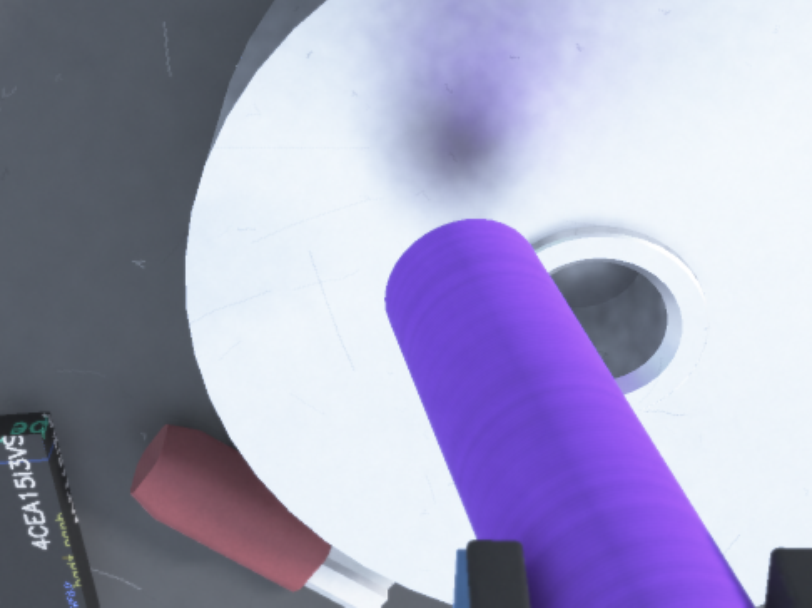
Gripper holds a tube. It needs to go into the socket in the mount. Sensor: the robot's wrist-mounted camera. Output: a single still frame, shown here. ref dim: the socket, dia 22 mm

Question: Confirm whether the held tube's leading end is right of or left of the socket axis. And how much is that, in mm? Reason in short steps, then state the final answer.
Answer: Leading end at (462, 287), socket at (596, 330)
Gap along the axis ≈ 16.0 mm
Pushed straight in, it lands at (458, 222)
Its miss has a component of 120.2 px left
Scale that way ≈ 6.77 px/mm
Offset = 120.2 / 6.77 = 17.8 mm
Answer: Left, 17.8 mm
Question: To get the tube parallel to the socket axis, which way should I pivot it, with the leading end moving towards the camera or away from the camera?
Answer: Away
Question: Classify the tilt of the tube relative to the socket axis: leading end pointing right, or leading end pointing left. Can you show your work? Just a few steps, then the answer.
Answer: Leading end at (462, 287)
50 mm back along its center line: (615, 589)
If it were straight, that would be at (484, 594)
The difference has a component of 129.8 px right
At about 10.27 px/mm, that's 129.8 / 10.27 = 12.6 mm
Its back end leans asin(12.6 / 50) = 15° that way, so its leading end points left
Answer: Left
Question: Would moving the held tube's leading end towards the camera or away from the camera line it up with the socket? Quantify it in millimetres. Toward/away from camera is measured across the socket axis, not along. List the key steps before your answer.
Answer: Leading end at (462, 287), socket at (596, 330)
Gap along the axis ≈ 16.0 mm
Pushed straight in, it lands at (458, 222)
Its miss has a component of 124.6 px towards the camera
Scale that way ≈ 5.7 px/mm
Offset = 124.6 / 5.7 = 21.9 mm
Answer: Away, 21.9 mm
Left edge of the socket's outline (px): (523, 339)
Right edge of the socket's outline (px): (669, 321)
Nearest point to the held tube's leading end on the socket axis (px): (612, 402)
